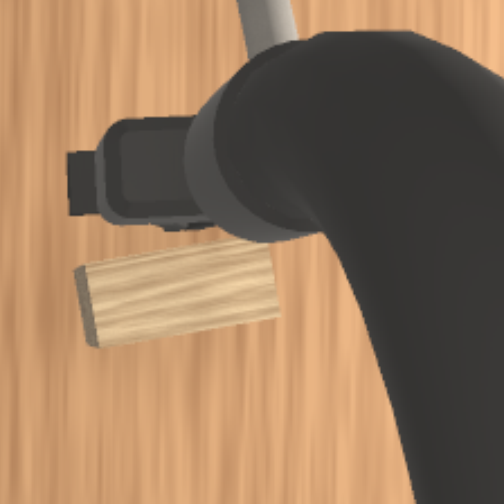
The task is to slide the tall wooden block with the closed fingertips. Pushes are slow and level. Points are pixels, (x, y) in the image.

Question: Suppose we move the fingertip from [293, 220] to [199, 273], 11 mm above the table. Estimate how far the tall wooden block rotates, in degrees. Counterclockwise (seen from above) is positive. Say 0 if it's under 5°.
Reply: 0
